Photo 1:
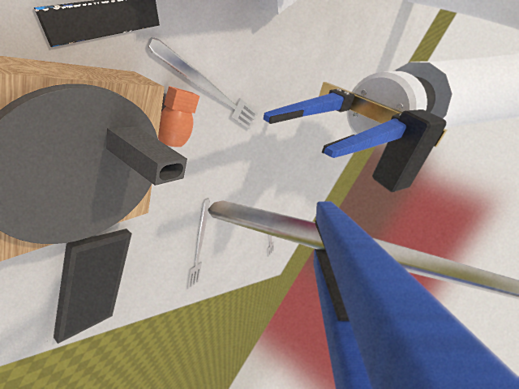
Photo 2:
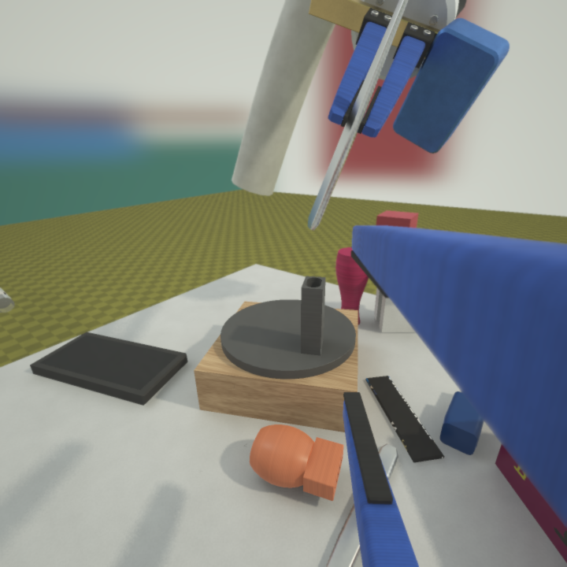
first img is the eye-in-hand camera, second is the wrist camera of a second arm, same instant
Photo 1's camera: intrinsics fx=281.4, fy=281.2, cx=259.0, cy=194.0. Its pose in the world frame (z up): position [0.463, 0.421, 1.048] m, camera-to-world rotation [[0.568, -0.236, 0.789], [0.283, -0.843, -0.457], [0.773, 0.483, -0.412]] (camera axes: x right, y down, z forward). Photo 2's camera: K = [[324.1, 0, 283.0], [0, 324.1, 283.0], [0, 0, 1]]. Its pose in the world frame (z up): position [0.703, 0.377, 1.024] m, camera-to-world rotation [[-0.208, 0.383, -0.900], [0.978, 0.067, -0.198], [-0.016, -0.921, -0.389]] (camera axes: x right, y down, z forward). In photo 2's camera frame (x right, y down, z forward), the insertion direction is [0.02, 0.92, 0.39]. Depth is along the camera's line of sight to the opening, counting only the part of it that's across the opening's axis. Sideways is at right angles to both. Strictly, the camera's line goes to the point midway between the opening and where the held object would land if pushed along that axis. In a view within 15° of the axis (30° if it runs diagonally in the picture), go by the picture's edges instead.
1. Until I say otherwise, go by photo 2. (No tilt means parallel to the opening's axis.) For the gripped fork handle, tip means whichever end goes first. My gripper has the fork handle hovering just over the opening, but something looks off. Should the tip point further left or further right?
Further right.
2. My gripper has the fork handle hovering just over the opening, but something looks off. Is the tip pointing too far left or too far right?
Too far left.
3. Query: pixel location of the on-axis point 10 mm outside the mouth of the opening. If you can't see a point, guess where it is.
(314,264)
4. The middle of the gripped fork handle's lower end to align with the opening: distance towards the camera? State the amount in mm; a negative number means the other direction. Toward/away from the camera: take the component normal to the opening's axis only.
1.4
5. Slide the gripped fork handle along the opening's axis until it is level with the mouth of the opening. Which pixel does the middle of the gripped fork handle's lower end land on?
(309,281)
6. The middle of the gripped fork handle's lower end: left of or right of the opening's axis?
Left
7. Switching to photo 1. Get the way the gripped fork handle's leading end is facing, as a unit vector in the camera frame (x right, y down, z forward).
[-0.80, -0.16, 0.58]
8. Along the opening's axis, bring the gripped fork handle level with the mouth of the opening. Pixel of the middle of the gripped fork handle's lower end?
(168,176)
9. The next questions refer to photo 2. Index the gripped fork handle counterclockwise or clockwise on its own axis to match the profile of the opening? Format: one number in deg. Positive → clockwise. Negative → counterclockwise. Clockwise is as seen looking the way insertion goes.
28
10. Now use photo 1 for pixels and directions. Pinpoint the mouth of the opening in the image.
(171,171)
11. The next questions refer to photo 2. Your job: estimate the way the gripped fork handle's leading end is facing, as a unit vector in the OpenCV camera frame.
[-0.34, 0.85, 0.39]
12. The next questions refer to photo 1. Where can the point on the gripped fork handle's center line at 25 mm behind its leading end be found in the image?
(259,219)
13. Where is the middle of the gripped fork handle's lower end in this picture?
(212,207)
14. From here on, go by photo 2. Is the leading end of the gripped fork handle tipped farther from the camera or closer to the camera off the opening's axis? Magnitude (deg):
0 degrees
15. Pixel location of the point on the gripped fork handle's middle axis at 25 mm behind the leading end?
(330,179)
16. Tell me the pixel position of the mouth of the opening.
(313,282)
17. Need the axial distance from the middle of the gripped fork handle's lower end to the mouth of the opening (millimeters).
28.7
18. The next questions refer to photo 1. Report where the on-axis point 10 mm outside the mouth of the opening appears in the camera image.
(185,181)
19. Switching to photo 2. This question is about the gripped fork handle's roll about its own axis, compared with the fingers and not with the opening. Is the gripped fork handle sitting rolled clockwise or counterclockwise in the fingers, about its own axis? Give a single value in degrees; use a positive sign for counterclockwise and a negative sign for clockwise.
28
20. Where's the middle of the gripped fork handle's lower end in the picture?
(310,228)
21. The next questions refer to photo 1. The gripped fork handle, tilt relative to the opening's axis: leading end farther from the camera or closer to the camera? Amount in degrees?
15 degrees farther
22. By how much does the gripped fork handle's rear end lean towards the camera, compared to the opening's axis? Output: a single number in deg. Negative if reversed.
15
